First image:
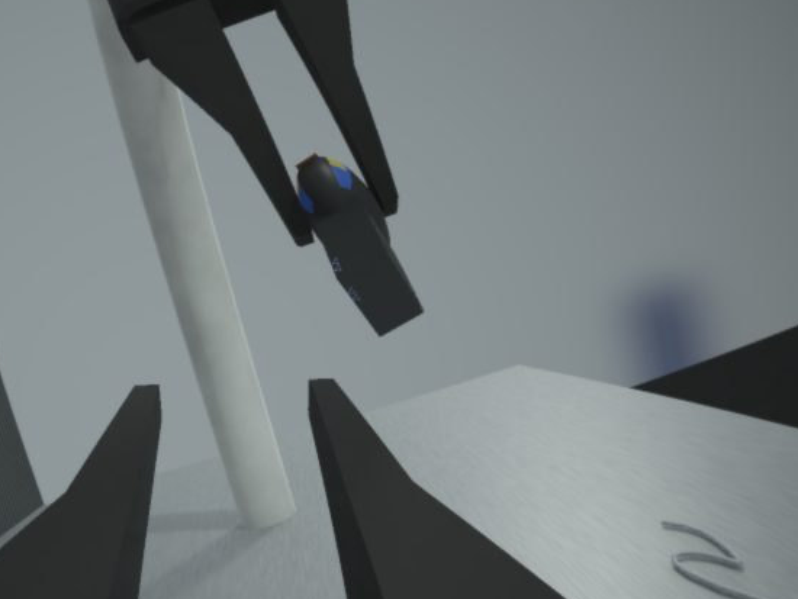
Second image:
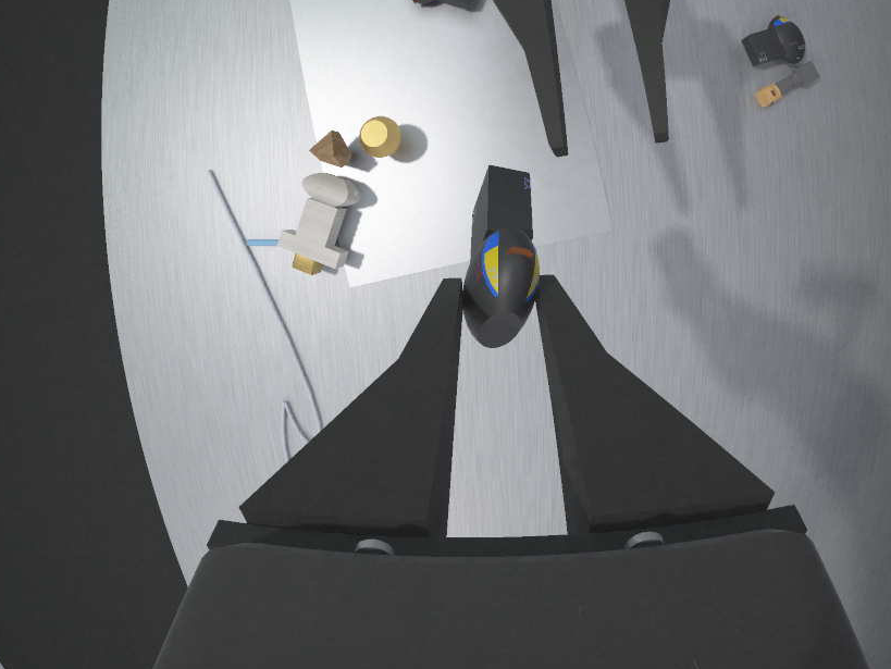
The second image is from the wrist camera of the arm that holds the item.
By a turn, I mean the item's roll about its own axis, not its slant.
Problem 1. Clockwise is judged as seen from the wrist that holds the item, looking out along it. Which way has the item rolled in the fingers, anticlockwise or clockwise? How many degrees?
16.0 degrees clockwise
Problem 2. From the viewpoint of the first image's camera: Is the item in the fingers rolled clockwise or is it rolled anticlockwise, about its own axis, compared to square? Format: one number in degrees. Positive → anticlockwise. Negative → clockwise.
+16.0
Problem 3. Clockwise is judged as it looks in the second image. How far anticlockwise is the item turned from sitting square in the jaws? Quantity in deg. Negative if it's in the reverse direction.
-16.0
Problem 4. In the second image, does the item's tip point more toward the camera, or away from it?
Away
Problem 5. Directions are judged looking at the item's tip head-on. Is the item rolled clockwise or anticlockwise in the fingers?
Anticlockwise
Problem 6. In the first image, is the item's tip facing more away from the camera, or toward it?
Toward
